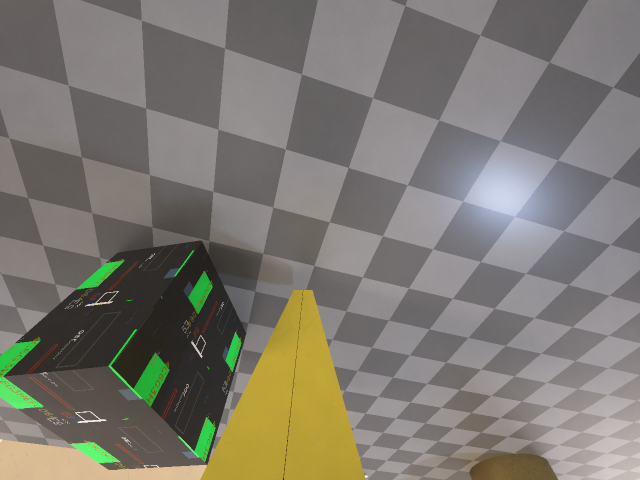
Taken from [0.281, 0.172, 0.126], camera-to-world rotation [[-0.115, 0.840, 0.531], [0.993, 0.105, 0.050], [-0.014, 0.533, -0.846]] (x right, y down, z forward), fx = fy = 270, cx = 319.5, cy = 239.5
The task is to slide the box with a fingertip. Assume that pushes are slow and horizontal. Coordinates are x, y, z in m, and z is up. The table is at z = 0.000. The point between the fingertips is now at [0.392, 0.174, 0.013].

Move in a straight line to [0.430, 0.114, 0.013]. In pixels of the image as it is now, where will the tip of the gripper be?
[204, 332]

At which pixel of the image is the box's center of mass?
[158, 348]

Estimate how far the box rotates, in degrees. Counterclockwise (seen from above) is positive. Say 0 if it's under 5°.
-18

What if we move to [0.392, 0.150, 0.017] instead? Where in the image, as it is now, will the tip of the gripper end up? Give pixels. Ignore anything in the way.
[259, 298]
